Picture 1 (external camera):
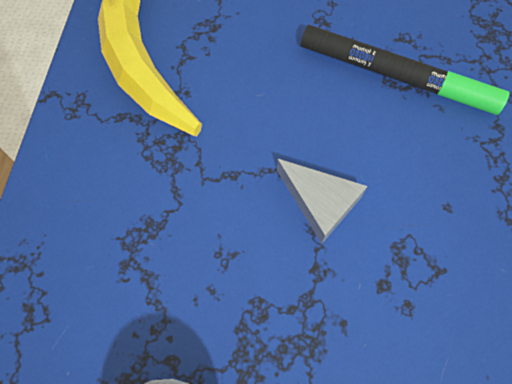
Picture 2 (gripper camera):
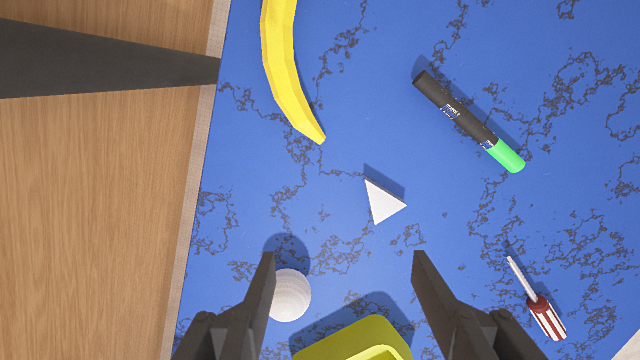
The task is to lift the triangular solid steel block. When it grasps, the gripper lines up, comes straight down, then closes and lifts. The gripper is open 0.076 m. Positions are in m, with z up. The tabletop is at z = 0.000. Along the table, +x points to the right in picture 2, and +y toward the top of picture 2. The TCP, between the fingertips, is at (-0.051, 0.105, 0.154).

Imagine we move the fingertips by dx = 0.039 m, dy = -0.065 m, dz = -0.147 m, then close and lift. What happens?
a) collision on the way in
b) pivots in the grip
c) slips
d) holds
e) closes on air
e

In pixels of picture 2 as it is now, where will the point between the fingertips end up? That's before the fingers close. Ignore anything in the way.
(367, 232)

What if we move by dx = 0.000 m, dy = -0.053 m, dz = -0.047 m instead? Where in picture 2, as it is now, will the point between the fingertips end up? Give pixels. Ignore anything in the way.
(337, 285)

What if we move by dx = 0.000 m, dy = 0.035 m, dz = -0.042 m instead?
(340, 181)

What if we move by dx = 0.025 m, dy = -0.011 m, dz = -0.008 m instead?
(383, 274)

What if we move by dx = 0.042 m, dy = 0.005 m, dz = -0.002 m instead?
(418, 257)

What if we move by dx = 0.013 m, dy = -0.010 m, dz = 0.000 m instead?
(365, 281)

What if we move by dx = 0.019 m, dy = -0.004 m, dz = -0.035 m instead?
(368, 239)

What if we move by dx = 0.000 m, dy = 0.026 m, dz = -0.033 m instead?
(340, 199)

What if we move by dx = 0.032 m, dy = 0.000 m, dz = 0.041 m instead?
(427, 328)
